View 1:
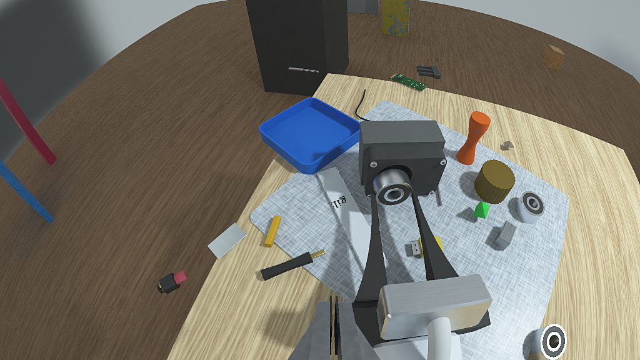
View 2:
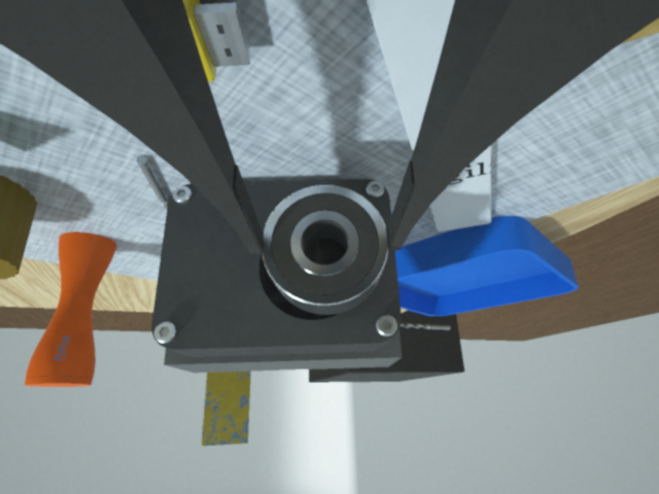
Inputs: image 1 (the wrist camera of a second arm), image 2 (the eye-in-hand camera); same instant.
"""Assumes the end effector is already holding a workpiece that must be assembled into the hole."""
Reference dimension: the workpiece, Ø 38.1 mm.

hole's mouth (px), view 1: (394, 177)
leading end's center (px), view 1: (390, 182)
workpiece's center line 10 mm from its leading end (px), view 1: (392, 189)
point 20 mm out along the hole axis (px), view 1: (397, 192)
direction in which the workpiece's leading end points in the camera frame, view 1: [-0.02, -0.73, 0.68]
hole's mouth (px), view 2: (313, 266)
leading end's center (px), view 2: (326, 258)
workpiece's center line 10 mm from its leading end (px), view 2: (325, 249)
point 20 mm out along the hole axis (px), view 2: (310, 244)
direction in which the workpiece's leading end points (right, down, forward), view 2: [0.03, 0.32, 0.95]
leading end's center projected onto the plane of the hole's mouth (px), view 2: (326, 264)
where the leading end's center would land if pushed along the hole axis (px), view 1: (389, 177)
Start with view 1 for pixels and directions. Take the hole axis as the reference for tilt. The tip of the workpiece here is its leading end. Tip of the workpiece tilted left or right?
Left
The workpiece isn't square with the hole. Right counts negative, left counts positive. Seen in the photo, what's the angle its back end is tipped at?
-3°
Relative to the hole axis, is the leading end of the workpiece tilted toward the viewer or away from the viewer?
away
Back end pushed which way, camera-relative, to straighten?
Away from the camera.
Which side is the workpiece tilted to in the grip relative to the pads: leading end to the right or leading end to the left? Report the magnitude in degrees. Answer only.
2° left
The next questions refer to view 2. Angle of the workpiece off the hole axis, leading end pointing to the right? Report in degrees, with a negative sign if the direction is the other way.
2
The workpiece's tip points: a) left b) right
b
